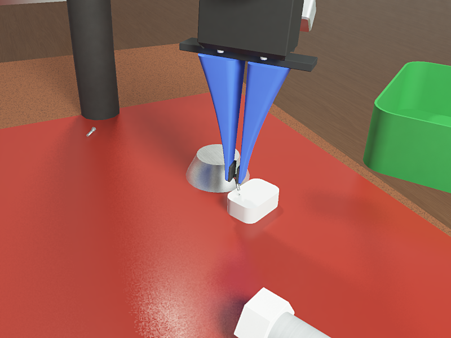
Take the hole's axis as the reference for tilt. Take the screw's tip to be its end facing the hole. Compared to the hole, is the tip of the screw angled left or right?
Right.
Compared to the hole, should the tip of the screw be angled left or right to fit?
Left.
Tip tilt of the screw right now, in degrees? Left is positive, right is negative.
-11°
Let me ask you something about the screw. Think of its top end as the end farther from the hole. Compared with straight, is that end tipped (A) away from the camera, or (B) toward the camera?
B
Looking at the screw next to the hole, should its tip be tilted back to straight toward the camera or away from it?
Its tip should be tilted back toward the camera.
